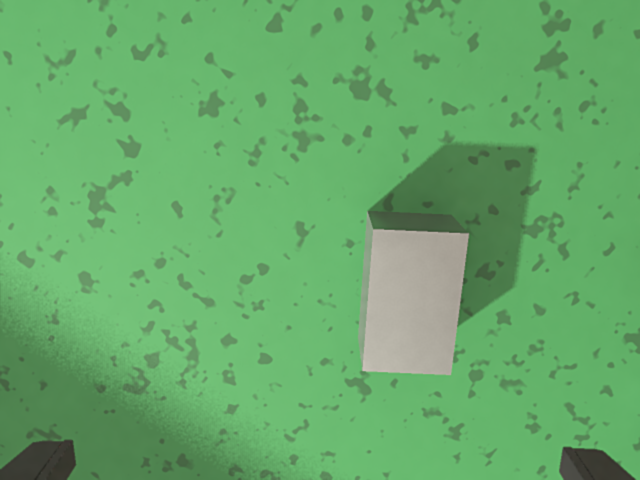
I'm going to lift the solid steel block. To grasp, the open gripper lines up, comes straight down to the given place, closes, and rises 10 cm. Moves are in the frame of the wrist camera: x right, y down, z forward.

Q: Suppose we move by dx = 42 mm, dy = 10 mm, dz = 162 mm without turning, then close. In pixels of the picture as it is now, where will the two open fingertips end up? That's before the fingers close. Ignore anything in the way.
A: (296, 351) and (506, 354)

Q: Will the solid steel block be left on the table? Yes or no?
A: Yes
